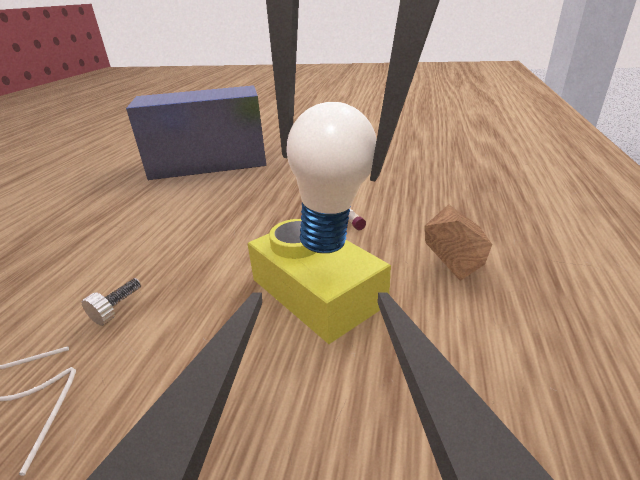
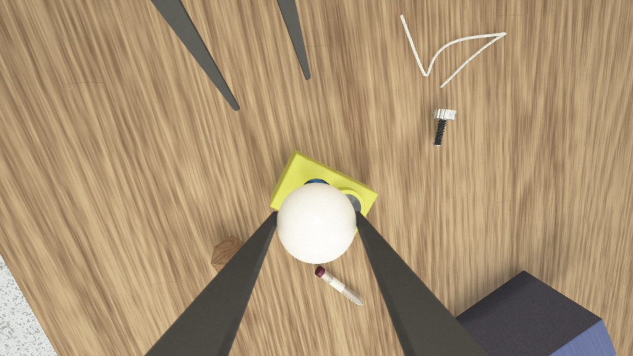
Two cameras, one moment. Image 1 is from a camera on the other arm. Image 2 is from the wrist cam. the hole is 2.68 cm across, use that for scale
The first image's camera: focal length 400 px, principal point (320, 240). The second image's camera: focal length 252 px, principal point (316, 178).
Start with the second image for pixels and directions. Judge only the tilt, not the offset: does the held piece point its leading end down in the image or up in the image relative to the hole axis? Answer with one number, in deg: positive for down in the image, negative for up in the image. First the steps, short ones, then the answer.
Leading end at (316, 194)
50 mm back along its center line: (316, 219)
If it were straight, that would be at (329, 220)
The difference has a component of 1.3 px up in the image
At about 1.67 px/mm, that's 1.3 / 1.67 = 0.8 mm
Its rear end leans asin(0.8 / 50) = 1° that way, so its leading end points down in the image
Answer: 1
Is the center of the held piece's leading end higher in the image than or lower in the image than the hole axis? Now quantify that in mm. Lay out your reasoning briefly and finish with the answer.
Leading end at (316, 194), hole at (345, 209)
Gap along the axis ≈ 8.6 mm
Pushed straight in, it lands at (314, 191)
Its miss has a component of 19.6 px up in the image
Scale that way ≈ 1.19 px/mm
Offset = 19.6 / 1.19 = 16.5 mm
Answer: Higher, 16.5 mm
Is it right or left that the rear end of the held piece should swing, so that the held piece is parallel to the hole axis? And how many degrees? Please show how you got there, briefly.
Leading end at (316, 194)
50 mm back along its center line: (316, 219)
If it were straight, that would be at (329, 220)
The difference has a component of 12.8 px left
At about 1.76 px/mm, that's 12.8 / 1.76 = 7.3 mm
Its rear end leans asin(7.3 / 50) = 8° that way, so its leading end points right
Answer: Right, 8°
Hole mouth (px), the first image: (295, 231)
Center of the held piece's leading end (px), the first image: (322, 240)
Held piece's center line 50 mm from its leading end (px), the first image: (331, 156)
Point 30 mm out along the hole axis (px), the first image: (291, 187)
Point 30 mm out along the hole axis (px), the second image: (356, 224)
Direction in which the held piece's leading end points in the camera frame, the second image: [0.00, -0.22, 0.98]
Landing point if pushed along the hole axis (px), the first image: (323, 253)
